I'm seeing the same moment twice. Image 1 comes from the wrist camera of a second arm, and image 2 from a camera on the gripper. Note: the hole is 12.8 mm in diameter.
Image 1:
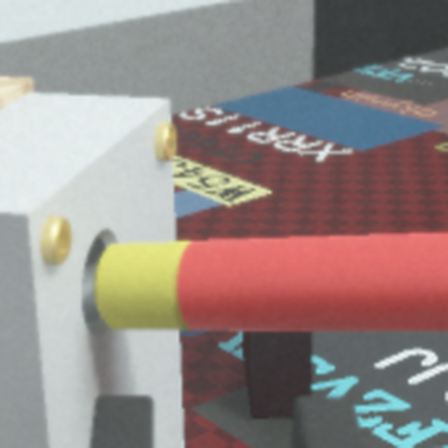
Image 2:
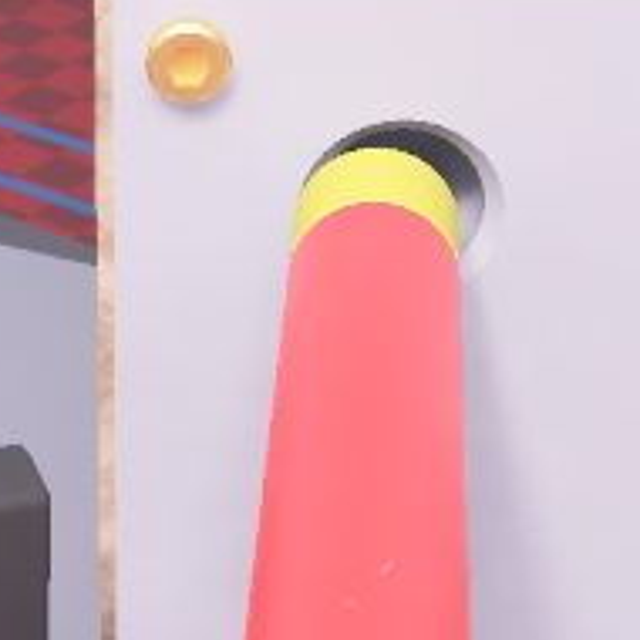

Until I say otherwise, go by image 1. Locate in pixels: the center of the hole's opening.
(102, 282)

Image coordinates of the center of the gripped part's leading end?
(111, 286)

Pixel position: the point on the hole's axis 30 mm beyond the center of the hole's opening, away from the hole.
(307, 303)

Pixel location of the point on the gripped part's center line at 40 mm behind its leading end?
(390, 283)

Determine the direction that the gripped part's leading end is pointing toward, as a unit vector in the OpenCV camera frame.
[-0.89, 0.03, 0.45]

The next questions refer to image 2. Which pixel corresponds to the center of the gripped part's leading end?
(376, 222)

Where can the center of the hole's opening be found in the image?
(400, 213)

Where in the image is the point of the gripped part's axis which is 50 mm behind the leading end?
(364, 498)

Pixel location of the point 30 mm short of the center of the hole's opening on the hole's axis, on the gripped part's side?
(426, 422)

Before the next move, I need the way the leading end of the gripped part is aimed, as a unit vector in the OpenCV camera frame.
[0.09, -0.40, 0.91]

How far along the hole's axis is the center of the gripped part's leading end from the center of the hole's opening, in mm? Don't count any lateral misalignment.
2.2 mm

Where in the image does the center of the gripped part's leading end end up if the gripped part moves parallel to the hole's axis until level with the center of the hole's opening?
(375, 209)

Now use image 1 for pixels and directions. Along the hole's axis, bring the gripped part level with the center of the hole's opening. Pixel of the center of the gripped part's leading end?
(97, 285)

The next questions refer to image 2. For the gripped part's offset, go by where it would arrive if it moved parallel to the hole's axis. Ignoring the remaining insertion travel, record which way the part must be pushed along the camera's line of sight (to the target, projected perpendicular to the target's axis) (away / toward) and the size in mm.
Away, 0.7 mm

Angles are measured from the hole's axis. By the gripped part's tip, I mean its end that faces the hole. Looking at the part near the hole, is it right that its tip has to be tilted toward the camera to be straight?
Yes

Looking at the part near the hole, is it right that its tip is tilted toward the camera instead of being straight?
No

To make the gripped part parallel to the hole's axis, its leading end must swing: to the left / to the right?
left

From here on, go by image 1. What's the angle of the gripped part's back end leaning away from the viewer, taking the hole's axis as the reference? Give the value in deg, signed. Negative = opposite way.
-7

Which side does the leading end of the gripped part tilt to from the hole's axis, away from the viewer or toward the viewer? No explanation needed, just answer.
away
